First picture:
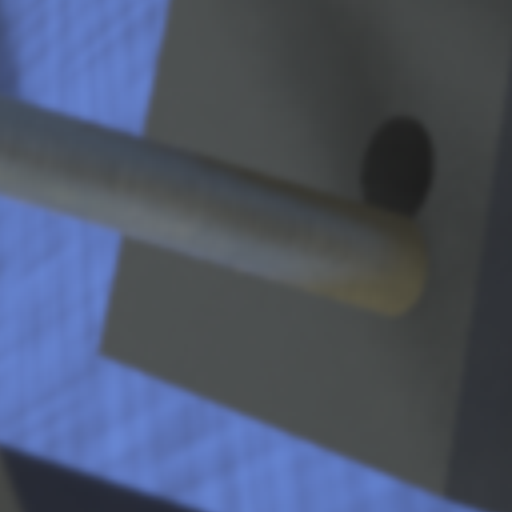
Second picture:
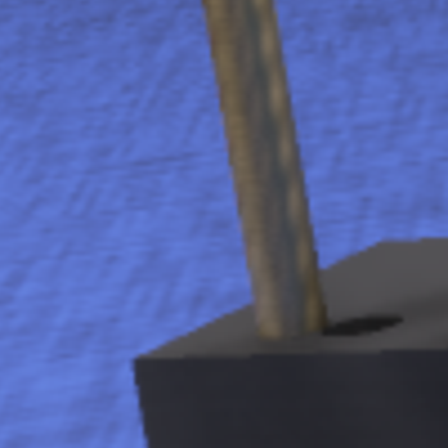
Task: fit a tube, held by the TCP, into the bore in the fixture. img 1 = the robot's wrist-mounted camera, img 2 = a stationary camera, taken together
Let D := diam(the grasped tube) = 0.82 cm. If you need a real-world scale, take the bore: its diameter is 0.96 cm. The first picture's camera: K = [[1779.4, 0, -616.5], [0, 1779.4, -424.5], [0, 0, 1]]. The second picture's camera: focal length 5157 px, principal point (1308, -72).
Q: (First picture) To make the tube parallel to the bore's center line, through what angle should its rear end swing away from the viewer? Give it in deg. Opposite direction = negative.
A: -2

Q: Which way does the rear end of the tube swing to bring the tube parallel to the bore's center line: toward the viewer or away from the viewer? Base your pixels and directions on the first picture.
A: toward

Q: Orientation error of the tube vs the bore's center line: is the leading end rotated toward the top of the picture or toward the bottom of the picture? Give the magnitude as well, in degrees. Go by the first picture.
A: 1° up

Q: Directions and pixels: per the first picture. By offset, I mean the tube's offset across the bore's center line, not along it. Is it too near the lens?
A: Yes

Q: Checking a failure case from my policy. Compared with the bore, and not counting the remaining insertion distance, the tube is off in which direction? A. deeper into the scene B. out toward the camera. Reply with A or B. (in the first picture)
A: B
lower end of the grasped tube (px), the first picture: (395, 264)
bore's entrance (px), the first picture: (396, 170)
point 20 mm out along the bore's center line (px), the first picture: (178, 97)
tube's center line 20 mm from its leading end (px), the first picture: (167, 195)
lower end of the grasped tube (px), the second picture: (294, 330)
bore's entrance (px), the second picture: (362, 325)
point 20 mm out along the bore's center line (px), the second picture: (334, 158)
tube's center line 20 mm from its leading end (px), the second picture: (265, 162)
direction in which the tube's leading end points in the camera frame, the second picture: [0.14, 0.98, 0.12]
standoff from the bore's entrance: 0.3 mm
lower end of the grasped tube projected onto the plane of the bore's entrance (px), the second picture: (294, 333)
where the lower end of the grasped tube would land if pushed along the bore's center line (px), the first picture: (398, 265)
